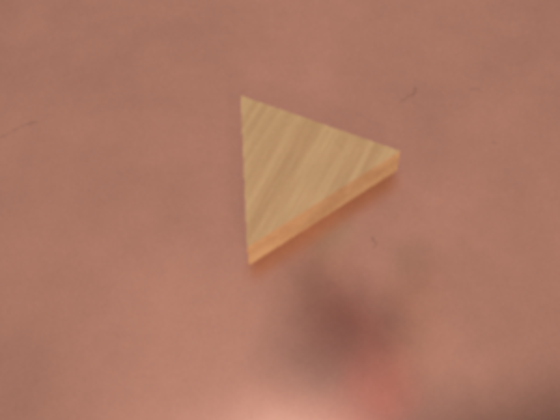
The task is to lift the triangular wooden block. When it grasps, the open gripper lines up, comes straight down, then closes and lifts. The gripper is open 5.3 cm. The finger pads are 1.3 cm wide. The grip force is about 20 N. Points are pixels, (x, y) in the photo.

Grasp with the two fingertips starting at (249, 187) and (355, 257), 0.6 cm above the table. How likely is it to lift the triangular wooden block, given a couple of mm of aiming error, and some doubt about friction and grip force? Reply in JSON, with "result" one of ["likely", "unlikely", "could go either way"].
{"result": "unlikely"}
